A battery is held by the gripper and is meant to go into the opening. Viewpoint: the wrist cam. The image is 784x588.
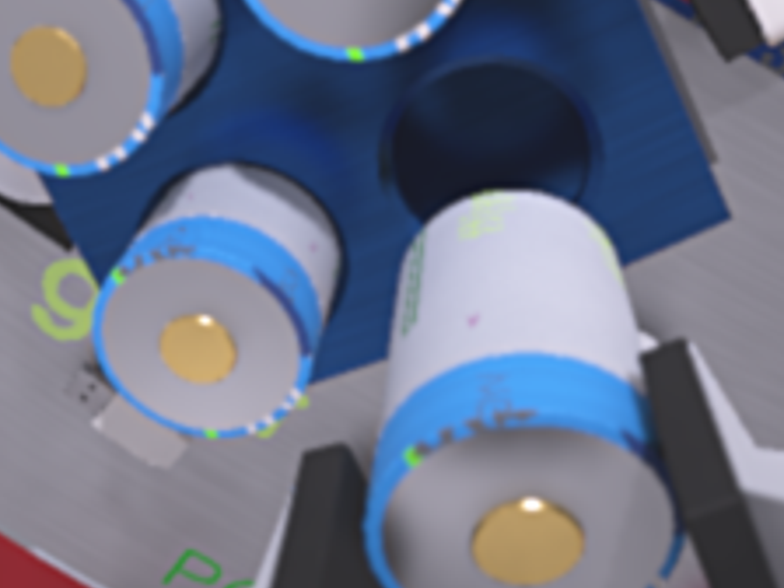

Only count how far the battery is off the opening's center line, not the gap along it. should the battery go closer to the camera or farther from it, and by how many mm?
closer to the camera, 13.2 mm
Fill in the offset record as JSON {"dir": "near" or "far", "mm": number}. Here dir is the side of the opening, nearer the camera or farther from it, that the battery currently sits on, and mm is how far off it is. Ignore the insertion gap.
{"dir": "far", "mm": 13.2}
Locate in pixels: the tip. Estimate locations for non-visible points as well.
(510, 290)
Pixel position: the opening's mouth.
(491, 163)
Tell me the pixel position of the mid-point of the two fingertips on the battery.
(518, 465)
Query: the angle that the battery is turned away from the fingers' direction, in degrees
0°
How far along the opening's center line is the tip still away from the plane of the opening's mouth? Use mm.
21.3 mm
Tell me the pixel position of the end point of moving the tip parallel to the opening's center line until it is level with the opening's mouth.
(506, 235)
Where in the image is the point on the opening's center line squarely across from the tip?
(492, 211)
